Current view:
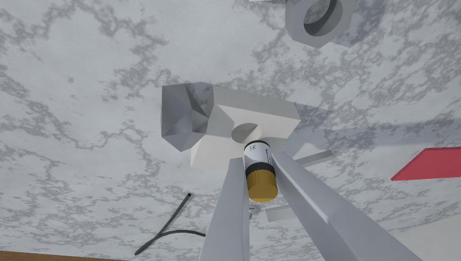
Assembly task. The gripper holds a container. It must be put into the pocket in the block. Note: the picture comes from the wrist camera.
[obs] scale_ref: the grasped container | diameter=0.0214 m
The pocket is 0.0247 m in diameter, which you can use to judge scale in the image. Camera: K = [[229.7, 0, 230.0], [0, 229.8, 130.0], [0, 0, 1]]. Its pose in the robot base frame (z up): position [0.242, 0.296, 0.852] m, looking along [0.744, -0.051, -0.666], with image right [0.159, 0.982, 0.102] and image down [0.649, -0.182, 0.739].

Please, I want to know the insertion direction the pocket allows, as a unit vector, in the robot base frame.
[0.00, 0.00, -1.00]
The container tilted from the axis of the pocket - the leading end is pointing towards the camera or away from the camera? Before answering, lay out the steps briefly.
Leading end at (256,148)
30 mm back along its center line: (260,176)
If it were straight, that would be at (264,180)
The difference has a component of 3.9 px towards the camera
At about 0.68 px/mm, that's 3.9 / 0.68 = 5.7 mm
Its tail end leans asin(5.7 / 30) = 11° that way, so its leading end points away from the camera
Final answer: away
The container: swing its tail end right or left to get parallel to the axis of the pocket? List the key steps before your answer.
Leading end at (256,148)
30 mm back along its center line: (260,176)
If it were straight, that would be at (264,180)
The difference has a component of 2.7 px left
At about 1.38 px/mm, that's 2.7 / 1.38 = 2.0 mm
Its tail end leans asin(2.0 / 30) = 4° that way, so its leading end points right
Final answer: right
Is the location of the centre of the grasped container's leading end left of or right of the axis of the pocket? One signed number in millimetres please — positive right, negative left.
5.6
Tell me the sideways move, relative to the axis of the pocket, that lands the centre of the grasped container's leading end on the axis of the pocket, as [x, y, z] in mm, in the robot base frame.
[-14.2, -6.2, 0.0]
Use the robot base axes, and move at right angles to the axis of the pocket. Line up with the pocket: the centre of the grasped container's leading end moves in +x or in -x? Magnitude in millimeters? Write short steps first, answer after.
Move right ≈ -5.6 mm, along [-0.04, 1.00, 0.00]
Move away from the camera ≈ -14.4 mm, along [1.00, 0.04, 0.00]
x: -5.6 × -0.04 + -14.4 × 1.0 = -14.2 mm
Final answer: -x, 14.2 mm
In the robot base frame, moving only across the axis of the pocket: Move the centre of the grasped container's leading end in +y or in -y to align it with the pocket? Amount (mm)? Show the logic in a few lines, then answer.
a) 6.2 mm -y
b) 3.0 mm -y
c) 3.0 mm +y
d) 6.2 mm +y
Move right ≈ -5.6 mm, along [-0.04, 1.00, 0.00]
Move away from the camera ≈ -14.4 mm, along [1.00, 0.04, 0.00]
y: -5.6 × 1.0 + -14.4 × 0.04 = -6.2 mm
Final answer: a
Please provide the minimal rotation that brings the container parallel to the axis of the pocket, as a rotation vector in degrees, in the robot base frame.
[-4, 11, 0]
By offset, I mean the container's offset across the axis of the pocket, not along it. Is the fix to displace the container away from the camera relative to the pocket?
No
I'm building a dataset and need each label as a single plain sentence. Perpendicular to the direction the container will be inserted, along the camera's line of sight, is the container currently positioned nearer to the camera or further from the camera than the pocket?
It is positioned further from the camera.
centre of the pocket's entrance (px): (246,133)
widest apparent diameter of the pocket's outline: 31 px
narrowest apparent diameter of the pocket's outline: 20 px
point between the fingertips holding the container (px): (258,168)
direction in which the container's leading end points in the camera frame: [0.00, -0.62, 0.79]
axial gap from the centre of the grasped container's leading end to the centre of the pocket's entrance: 5.5 mm
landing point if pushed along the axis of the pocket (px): (255,143)
